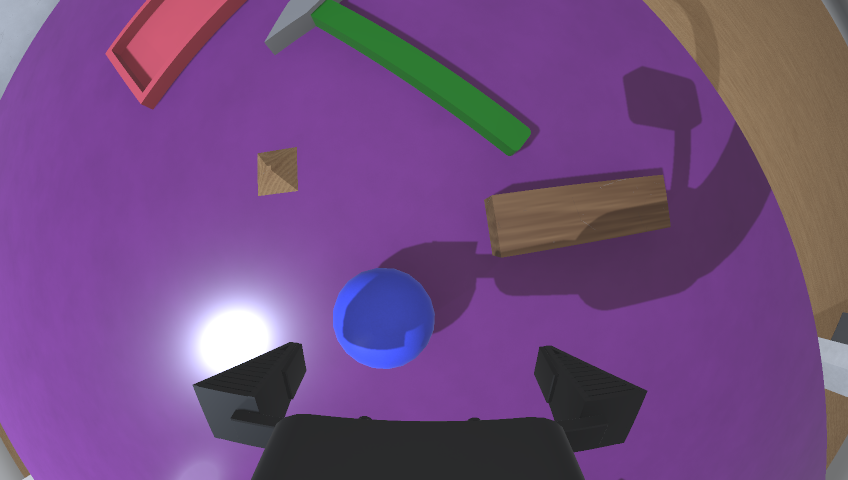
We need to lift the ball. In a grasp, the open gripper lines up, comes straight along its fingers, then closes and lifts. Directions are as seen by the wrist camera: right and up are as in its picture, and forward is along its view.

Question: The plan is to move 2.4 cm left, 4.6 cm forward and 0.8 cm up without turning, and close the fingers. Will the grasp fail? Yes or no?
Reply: No
